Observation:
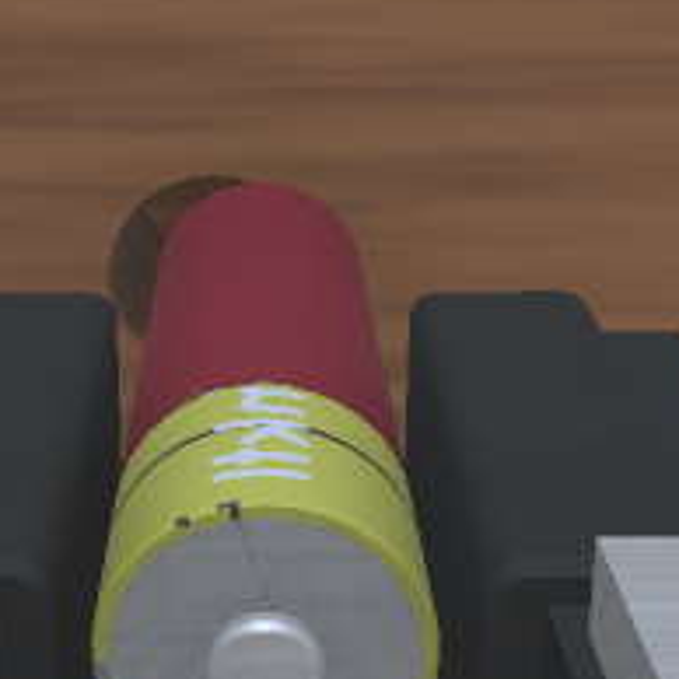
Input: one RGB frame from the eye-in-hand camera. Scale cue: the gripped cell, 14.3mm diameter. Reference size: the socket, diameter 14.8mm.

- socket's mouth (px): [213, 278]
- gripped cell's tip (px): [259, 280]
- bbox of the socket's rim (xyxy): [109, 176, 318, 376]
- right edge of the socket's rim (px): [319, 281]
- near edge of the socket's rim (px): [215, 175]
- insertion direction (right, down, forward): [0.02, -0.34, 0.94]
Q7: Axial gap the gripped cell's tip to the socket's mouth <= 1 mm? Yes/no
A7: yes
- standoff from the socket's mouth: 0.0002 m
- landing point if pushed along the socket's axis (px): [259, 279]
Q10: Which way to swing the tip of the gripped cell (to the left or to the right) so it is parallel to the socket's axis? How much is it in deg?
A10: left, 0.1°
